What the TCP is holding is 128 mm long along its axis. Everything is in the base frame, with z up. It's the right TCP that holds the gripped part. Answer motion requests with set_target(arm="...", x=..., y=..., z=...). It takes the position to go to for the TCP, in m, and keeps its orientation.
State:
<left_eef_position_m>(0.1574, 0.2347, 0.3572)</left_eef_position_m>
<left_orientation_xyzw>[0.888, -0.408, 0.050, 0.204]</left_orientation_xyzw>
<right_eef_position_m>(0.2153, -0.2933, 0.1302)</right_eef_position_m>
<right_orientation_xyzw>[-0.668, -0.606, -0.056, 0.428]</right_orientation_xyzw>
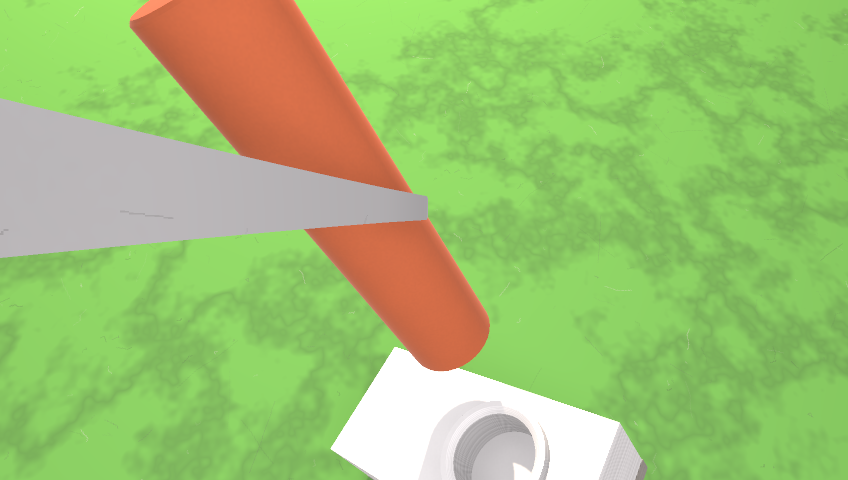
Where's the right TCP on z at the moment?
0.1302

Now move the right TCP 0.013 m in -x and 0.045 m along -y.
set_target(arm="right", x=0.2023, y=-0.3383, z=0.1302)

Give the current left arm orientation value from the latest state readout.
[0.888, -0.408, 0.050, 0.204]
